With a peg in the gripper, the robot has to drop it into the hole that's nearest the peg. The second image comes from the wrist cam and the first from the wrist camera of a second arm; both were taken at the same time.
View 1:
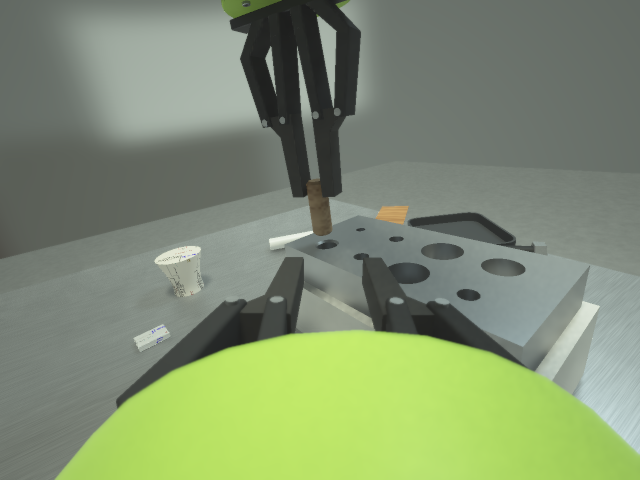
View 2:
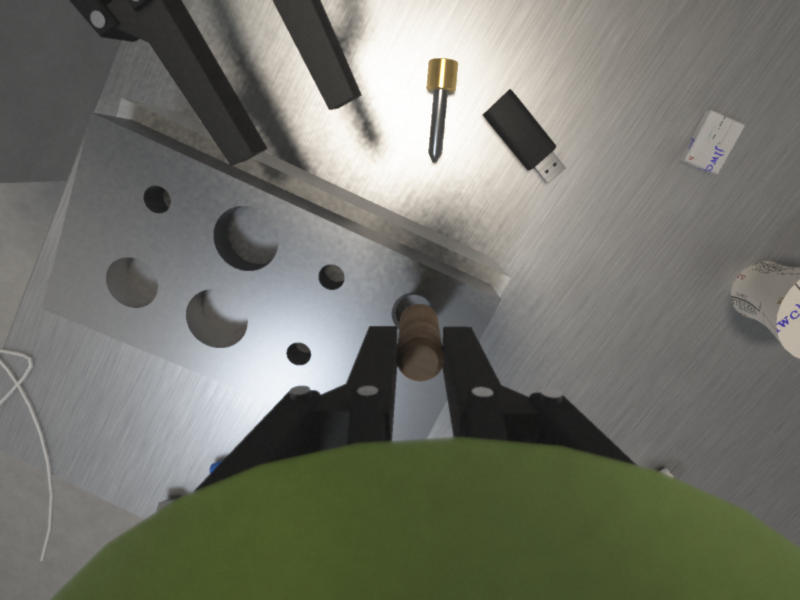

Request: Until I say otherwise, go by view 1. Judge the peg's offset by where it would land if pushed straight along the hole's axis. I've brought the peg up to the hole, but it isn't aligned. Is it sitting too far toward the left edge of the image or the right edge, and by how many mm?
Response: The left edge, 1.7 mm
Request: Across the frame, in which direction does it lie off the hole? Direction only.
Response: left
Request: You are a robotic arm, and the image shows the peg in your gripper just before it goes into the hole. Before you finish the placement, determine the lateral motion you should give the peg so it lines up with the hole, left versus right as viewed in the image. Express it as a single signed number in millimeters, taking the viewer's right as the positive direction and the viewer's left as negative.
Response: +1.7 mm
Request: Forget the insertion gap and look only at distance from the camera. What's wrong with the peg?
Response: Too far from the camera.
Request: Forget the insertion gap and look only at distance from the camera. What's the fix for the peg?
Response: Move it toward the camera.
